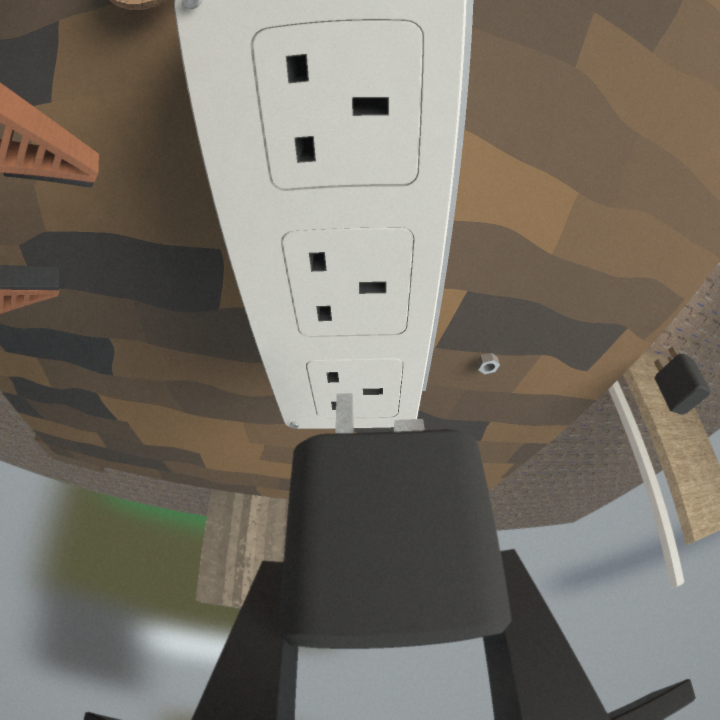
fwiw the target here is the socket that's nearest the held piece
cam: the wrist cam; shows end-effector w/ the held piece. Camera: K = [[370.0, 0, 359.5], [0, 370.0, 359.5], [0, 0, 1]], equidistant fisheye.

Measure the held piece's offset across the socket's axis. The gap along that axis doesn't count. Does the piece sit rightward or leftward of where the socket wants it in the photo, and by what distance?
Rightward, 8.7 mm

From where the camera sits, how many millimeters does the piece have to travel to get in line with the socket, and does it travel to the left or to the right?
8.7 mm, to the left

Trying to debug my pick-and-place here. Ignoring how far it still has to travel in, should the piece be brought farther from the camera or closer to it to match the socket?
Closer

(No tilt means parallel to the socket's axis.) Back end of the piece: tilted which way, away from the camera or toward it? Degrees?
Toward the camera, 5°

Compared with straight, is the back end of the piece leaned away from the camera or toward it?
Toward the camera

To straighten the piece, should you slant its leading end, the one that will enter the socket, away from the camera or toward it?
toward
